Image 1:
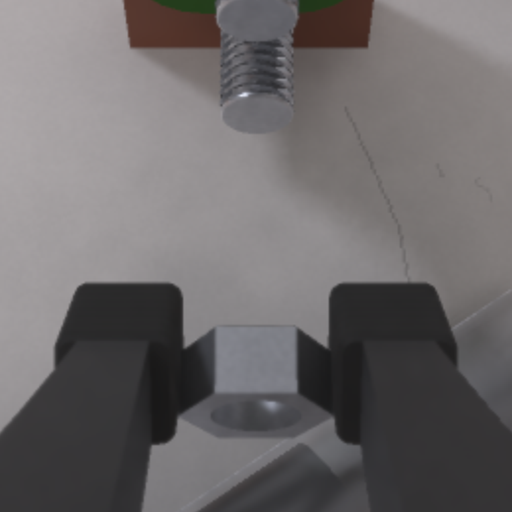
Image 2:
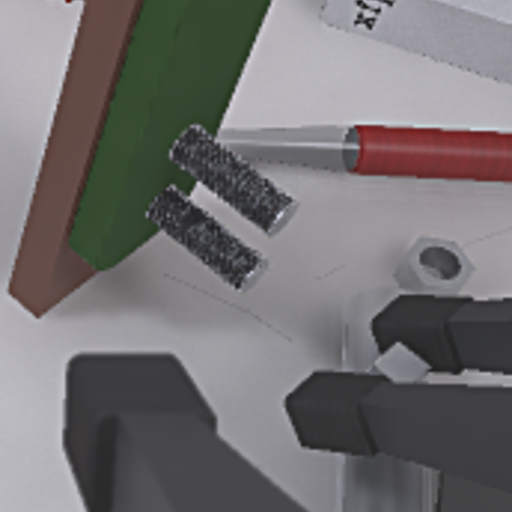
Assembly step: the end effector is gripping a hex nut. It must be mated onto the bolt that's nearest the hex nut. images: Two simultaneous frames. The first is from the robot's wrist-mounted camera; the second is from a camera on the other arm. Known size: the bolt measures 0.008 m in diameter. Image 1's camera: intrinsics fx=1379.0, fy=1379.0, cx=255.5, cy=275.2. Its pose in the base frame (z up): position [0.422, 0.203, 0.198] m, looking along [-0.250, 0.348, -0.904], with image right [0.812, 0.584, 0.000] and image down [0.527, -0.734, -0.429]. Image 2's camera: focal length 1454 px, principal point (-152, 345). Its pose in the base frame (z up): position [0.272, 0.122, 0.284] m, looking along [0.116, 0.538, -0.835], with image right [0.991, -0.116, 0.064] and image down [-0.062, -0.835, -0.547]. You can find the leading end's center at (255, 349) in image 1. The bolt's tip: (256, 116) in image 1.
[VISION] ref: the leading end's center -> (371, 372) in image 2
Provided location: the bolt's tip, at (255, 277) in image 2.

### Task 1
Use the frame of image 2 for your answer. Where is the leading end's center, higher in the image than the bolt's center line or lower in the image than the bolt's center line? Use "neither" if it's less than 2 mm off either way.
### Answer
neither
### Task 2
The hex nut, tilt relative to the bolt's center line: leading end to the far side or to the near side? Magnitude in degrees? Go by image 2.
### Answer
0°
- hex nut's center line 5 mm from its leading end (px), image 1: (256, 398)
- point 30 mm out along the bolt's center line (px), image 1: (257, 384)
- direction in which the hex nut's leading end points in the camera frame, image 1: [0.00, -0.90, 0.43]
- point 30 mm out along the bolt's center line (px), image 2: (388, 385)
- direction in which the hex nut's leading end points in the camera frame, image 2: [-0.67, -0.64, 0.37]
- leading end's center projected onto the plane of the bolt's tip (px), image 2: (254, 278)
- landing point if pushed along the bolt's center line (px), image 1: (255, 116)
